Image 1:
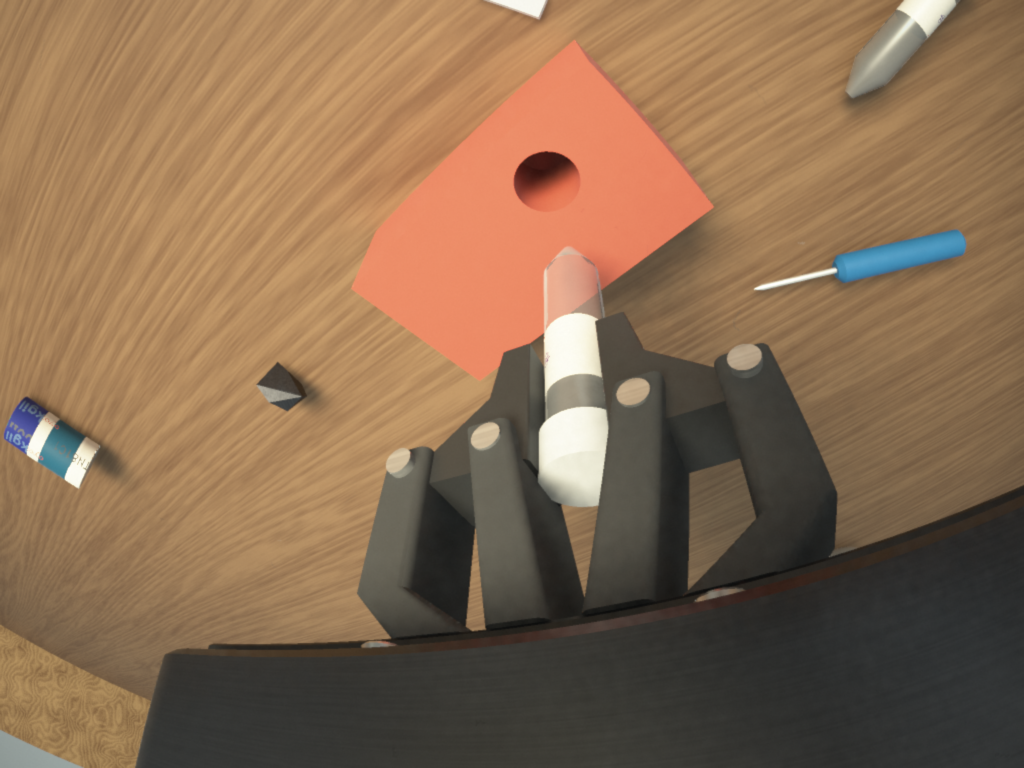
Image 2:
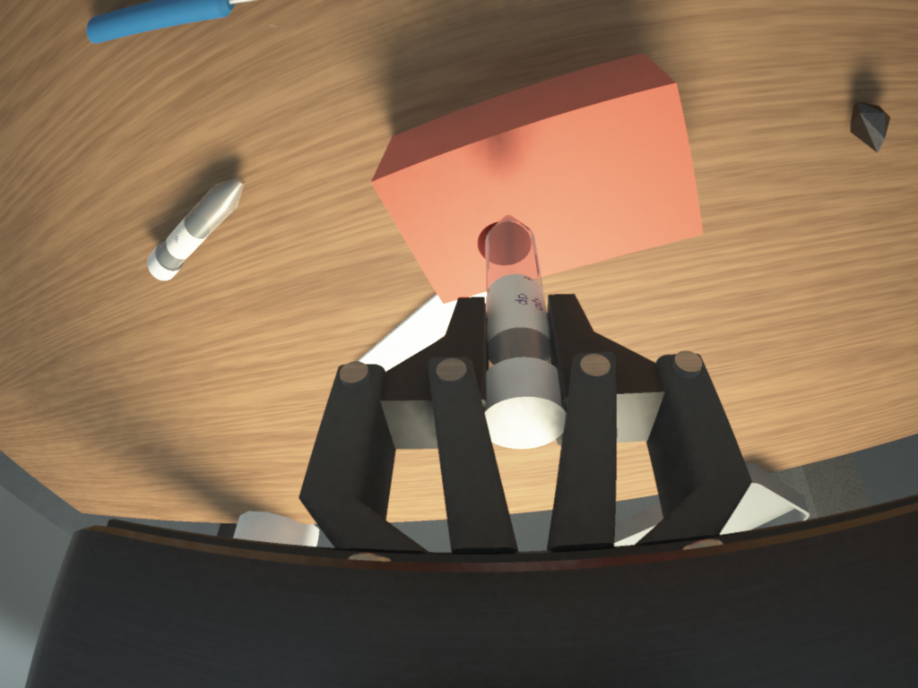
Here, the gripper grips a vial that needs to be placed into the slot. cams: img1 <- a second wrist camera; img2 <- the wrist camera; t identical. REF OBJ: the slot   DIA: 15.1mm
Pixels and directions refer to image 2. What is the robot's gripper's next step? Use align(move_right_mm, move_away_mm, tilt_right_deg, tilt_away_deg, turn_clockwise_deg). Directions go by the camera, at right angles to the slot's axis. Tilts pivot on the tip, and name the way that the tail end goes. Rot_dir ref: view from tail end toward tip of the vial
align(-1.2, 13.7, -2, 1, 0)
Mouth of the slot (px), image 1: x=547, y=182
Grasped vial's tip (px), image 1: x=568, y=251
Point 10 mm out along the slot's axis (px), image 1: x=549, y=200
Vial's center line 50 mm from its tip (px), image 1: x=582, y=421
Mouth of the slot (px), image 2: x=504, y=243
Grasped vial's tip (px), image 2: x=508, y=219
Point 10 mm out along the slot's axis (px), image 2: x=504, y=265
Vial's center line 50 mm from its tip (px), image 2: x=520, y=371
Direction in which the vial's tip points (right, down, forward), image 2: [0.03, -0.71, 0.71]
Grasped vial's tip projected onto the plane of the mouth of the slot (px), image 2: x=507, y=201
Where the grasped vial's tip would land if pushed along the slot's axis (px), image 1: x=565, y=232
